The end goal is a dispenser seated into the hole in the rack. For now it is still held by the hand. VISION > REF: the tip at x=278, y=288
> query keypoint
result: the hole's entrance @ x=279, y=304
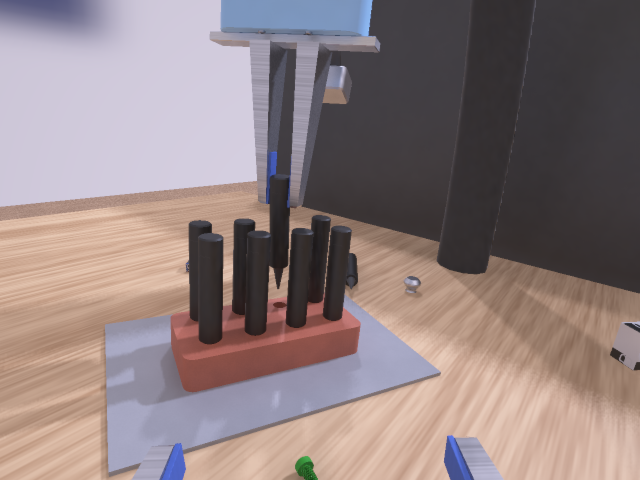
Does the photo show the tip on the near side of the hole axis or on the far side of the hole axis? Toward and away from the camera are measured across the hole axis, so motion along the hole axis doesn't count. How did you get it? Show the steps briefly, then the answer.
Tip at x=278, y=288, hole at x=279, y=304
Gap along the axis ≈ 11.5 mm
Pushed straight in, it lands at x=277, y=301
Its miss has a component of 3.8 px to the far side
Scale that way ≈ 0.54 px/mm
Offset = 3.8 / 0.54 = 7.0 mm
Answer: Far side
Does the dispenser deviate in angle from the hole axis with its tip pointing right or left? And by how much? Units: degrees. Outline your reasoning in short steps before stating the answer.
Tip at x=278, y=288
50 mm back along its center line: x=279, y=233
If it were straight, that would be at x=281, y=231
The difference has a component of 2.0 px left
At about 1.26 px/mm, that's 2.0 / 1.26 = 1.6 mm
Its top leans asin(1.6 / 50) = 2° that way, so its tip points right
Answer: Right, 2°
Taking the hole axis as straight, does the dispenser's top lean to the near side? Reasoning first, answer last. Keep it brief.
If it were straight, the dispenser would be seen about 65° from end-on
It's seen about 61° from end-on
Its top leans 65 - 61 = 4° to the near side, so its tip points to the far side
Answer: Yes
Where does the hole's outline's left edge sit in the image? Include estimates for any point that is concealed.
x=273, y=304
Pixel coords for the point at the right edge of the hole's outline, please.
x=286, y=305
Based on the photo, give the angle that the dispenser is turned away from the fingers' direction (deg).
7°
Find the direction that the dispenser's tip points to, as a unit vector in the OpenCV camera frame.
[-0.06, 0.93, 0.37]
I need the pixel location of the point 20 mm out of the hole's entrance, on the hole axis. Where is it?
x=281, y=282
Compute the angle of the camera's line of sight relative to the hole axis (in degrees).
63°
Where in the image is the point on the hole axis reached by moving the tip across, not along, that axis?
x=280, y=292
